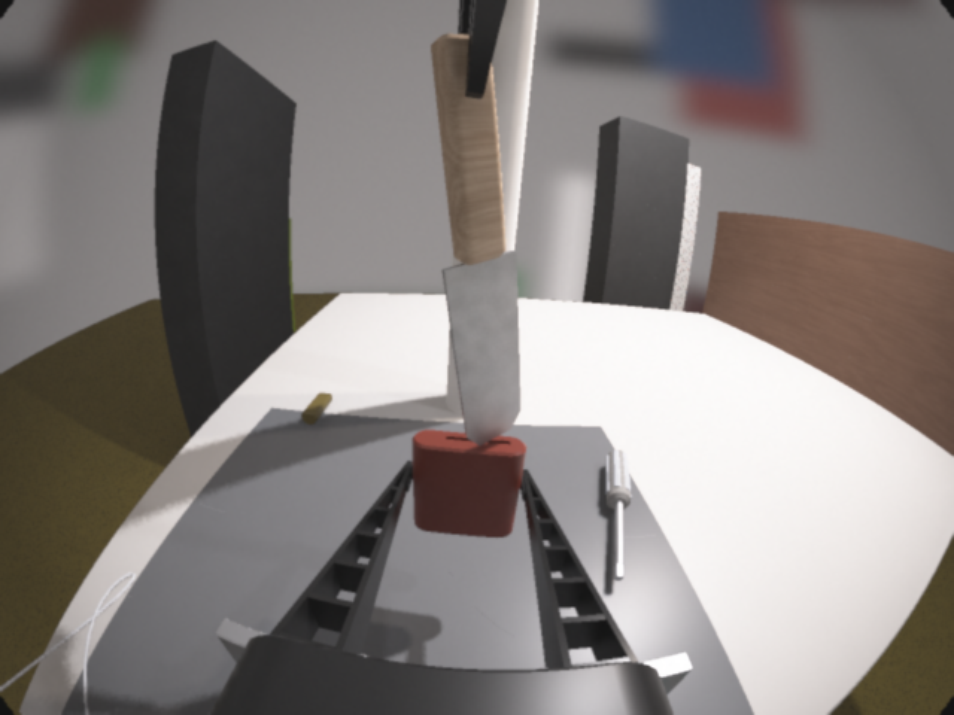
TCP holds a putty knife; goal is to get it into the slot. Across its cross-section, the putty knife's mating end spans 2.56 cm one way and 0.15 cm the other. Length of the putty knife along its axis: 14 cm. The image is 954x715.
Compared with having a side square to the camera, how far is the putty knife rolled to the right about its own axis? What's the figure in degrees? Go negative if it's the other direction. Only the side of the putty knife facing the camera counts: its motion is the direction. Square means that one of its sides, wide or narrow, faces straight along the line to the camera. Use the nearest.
32
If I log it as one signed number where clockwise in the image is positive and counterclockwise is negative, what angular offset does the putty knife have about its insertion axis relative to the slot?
-35°
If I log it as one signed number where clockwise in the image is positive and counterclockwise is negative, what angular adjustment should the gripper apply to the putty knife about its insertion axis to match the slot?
35°
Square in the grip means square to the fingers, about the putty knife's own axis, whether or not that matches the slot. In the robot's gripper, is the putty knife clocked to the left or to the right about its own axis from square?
Right
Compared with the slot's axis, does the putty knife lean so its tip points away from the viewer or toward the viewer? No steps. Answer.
Away
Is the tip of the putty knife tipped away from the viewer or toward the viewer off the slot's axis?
Away
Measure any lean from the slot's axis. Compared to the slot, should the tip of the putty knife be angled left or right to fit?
Left.
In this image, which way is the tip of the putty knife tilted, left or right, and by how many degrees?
Right, 8 degrees
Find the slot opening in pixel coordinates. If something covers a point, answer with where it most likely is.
(478,440)
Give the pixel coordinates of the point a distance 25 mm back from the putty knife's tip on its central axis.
(491,389)
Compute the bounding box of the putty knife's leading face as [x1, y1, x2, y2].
[478, 427, 511, 446]
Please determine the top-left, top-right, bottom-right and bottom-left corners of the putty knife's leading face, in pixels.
(478,445), (510,427), (511,428), (479,446)
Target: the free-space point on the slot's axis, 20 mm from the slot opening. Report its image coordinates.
(481,396)
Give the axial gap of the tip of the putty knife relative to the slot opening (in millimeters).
2
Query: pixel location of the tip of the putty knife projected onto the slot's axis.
(478,435)
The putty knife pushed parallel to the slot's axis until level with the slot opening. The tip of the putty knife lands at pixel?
(494,441)
